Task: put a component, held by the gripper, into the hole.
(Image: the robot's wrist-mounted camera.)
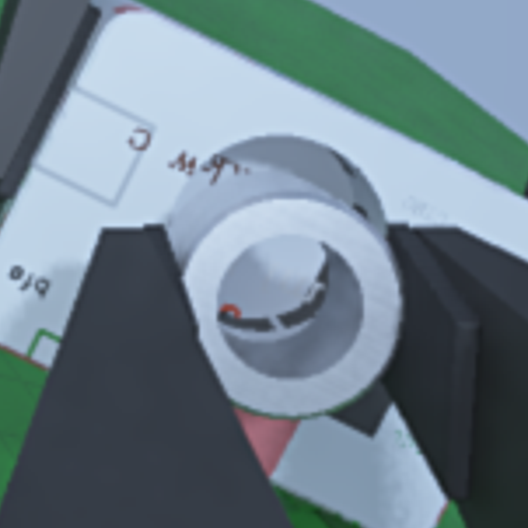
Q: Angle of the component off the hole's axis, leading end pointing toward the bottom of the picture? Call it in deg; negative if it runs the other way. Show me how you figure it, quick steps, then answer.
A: Leading end at (262, 275)
10 mm back along its center line: (277, 293)
If it were straight, that would be at (279, 297)
The difference has a component of 4.6 px toward the top of the picture
At about 10.25 px/mm, that's 4.6 / 10.25 = 0.4 mm
Its back end leans asin(0.4 / 10) = 2° that way, so its leading end points toward the bottom of the picture
Final answer: 2
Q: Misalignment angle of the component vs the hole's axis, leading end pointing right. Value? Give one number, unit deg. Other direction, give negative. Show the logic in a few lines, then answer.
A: Leading end at (262, 275)
10 mm back along its center line: (277, 293)
If it were straight, that would be at (279, 297)
The difference has a component of 2.2 px left
At about 10.47 px/mm, that's 2.2 / 10.47 = 0.2 mm
Its back end leans asin(0.2 / 10) = 1° that way, so its leading end points right
Final answer: 1
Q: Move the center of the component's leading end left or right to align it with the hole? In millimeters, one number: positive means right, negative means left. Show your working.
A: Leading end at (262, 275), hole at (277, 244)
Gap along the axis ≈ 15.3 mm
Pushed straight in, it lands at (238, 245)
Its miss has a component of 38.9 px left
Scale that way ≈ 9.09 px/mm
Offset = 38.9 / 9.09 = 4.3 mm
Final answer: 4.3
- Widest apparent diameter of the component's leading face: 211 px
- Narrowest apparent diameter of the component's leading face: 207 px
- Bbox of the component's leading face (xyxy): [157, 171, 367, 379]
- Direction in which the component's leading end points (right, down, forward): [0.06, -0.03, 1.00]
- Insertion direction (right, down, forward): [0.04, -0.07, 1.00]
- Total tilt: 3°
